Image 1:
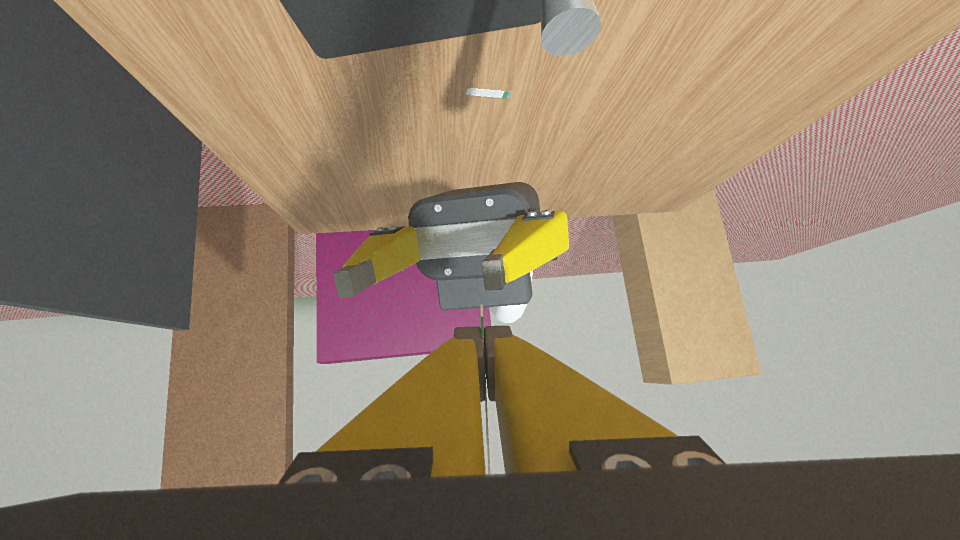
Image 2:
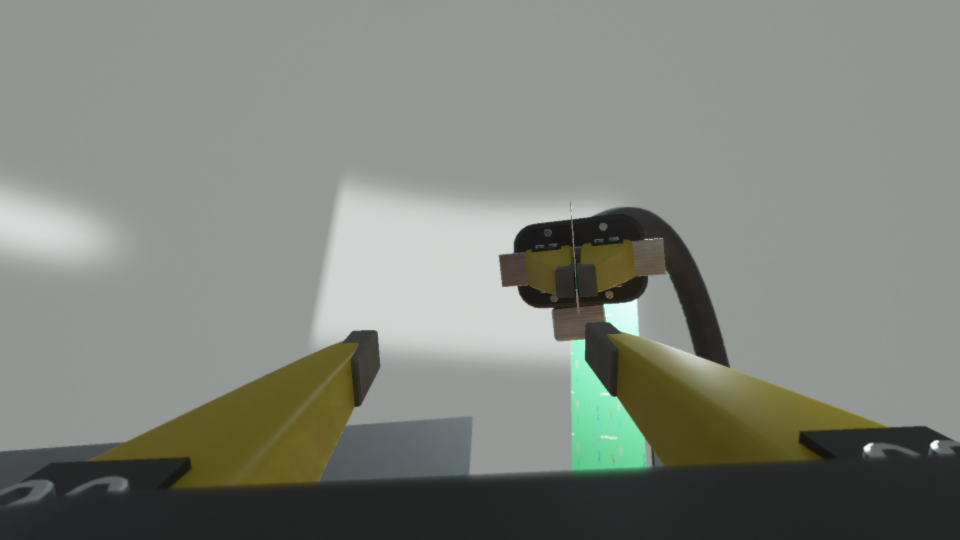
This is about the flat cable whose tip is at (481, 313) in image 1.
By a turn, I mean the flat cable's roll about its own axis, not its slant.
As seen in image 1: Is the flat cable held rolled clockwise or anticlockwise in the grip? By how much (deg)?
Anticlockwise, 1°
